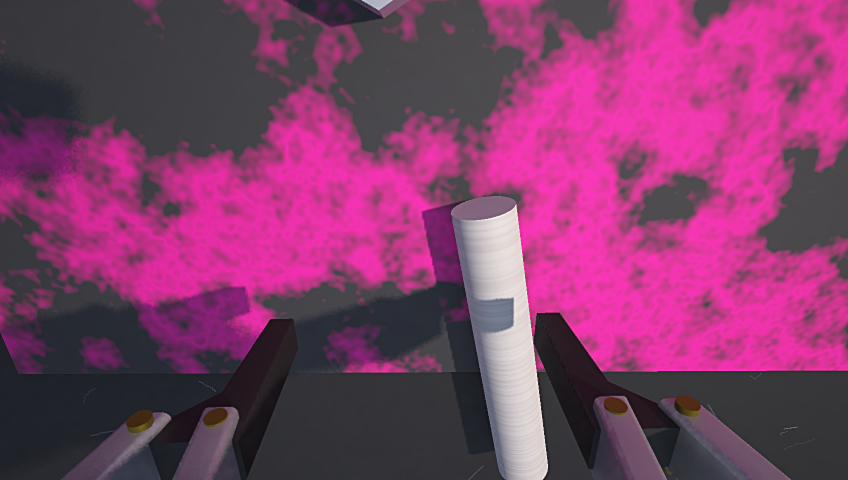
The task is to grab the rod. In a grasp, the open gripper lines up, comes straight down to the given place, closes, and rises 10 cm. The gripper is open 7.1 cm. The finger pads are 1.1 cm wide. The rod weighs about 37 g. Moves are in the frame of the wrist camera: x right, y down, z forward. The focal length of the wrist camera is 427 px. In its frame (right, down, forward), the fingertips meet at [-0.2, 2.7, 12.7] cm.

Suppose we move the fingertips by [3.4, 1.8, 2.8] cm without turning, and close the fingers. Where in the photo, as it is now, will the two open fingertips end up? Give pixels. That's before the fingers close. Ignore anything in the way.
[414, 366] and [608, 361]

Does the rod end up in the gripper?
No

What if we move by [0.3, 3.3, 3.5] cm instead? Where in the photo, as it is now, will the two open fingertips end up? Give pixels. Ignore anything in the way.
[331, 402] and [518, 397]

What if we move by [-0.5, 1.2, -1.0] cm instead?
[266, 386] and [526, 379]

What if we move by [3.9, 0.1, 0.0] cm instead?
[428, 337] and [666, 331]

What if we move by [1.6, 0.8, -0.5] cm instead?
[345, 365] and [594, 358]

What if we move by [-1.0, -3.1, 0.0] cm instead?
[261, 229] and [501, 225]

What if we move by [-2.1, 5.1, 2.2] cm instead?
[253, 467] and [458, 461]

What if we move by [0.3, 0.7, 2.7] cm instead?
[326, 337] and [522, 332]
